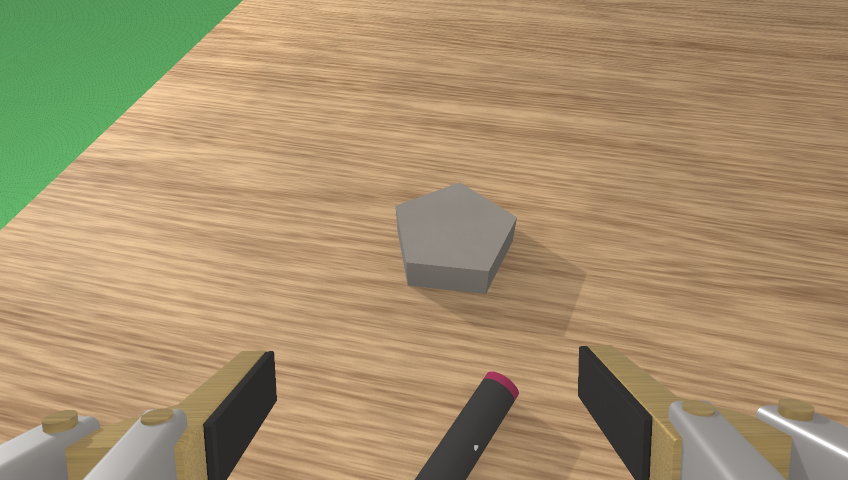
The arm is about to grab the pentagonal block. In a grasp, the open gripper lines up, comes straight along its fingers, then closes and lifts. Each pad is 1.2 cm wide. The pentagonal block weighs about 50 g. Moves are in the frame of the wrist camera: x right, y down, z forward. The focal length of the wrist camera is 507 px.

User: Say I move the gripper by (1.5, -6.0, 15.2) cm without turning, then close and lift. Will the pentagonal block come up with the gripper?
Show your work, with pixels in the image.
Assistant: Open fingertips: (388, 185) and (519, 183)
Their height above the table: 3.5 cm
Way in: clear.
Between the pads: nothing. They close 1.4 cm to the side of it.
Answer: No
